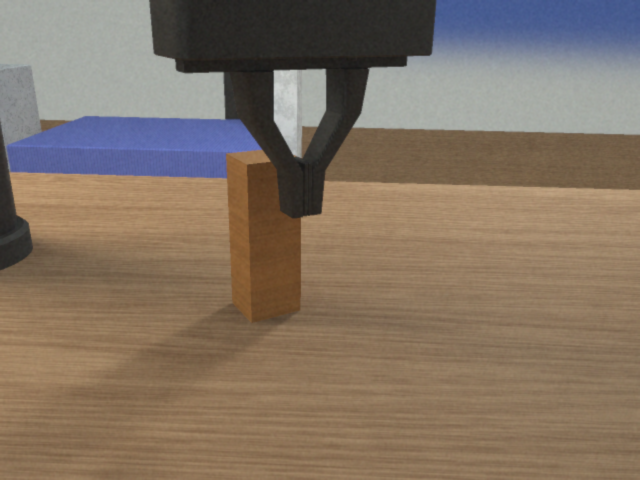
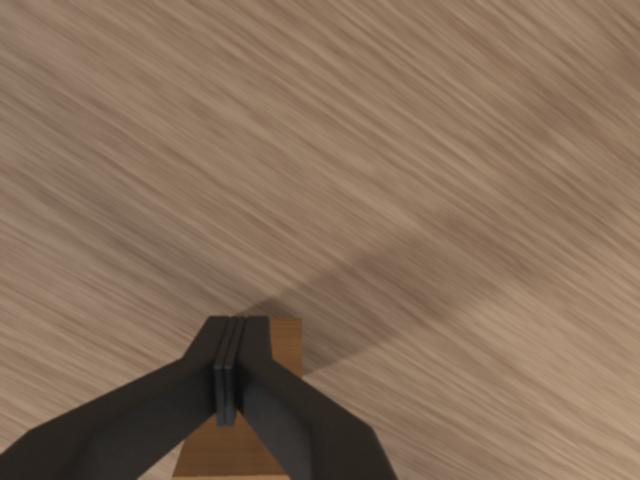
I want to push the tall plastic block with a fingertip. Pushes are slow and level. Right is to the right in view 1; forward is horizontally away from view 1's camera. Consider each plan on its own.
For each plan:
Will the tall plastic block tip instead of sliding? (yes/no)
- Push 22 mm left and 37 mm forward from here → yes
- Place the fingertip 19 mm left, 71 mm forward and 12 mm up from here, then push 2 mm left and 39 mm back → yes
